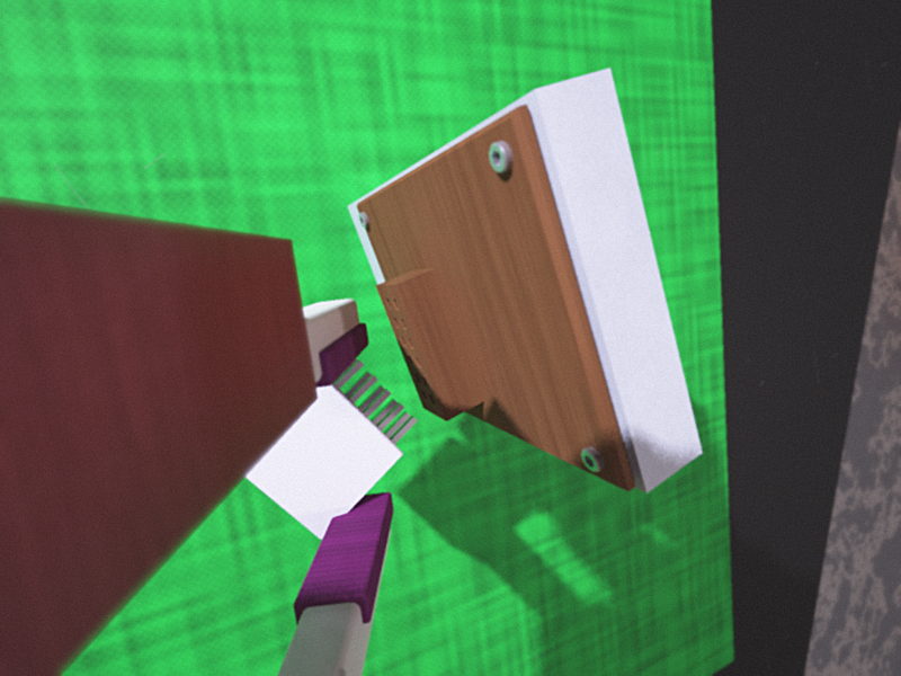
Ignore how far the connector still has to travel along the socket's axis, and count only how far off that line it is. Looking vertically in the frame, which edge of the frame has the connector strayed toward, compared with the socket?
The bottom edge
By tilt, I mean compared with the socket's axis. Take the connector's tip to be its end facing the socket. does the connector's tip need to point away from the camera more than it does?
yes
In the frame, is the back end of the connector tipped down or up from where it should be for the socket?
down
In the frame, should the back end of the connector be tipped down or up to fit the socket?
up
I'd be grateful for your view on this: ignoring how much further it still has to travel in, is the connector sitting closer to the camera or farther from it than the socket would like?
farther
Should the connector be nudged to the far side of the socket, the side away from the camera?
No
